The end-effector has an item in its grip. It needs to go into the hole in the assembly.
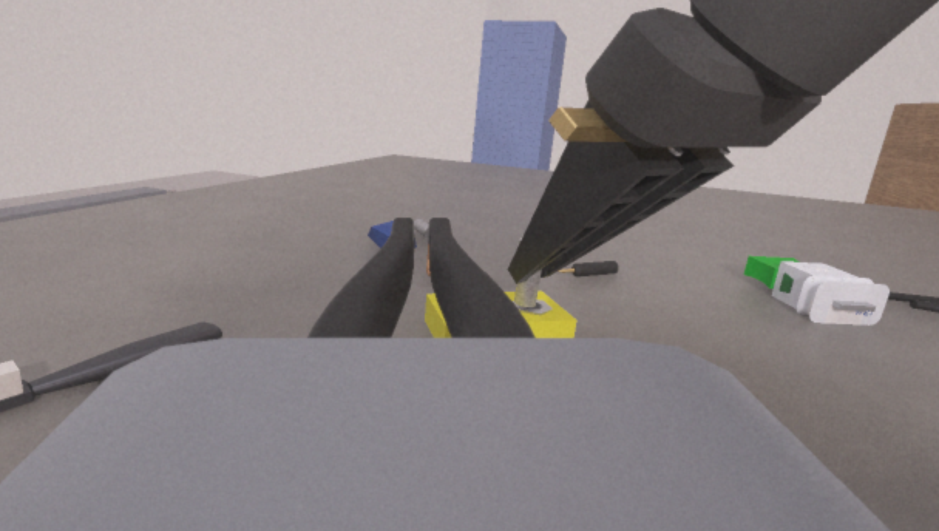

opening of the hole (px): (531, 305)
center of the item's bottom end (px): (524, 302)
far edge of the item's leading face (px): (525, 298)
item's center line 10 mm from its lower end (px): (527, 284)
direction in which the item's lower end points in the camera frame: [-0.08, 0.95, 0.30]
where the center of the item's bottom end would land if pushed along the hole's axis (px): (524, 307)

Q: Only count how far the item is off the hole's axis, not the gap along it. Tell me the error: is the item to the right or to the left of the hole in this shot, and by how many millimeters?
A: To the left, 3.5 millimeters

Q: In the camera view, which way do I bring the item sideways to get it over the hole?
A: To the right

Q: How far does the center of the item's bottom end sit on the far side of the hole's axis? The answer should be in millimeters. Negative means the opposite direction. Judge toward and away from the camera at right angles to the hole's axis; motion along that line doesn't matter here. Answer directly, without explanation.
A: -4.1

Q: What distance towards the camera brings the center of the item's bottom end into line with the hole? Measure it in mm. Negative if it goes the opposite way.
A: -4.1
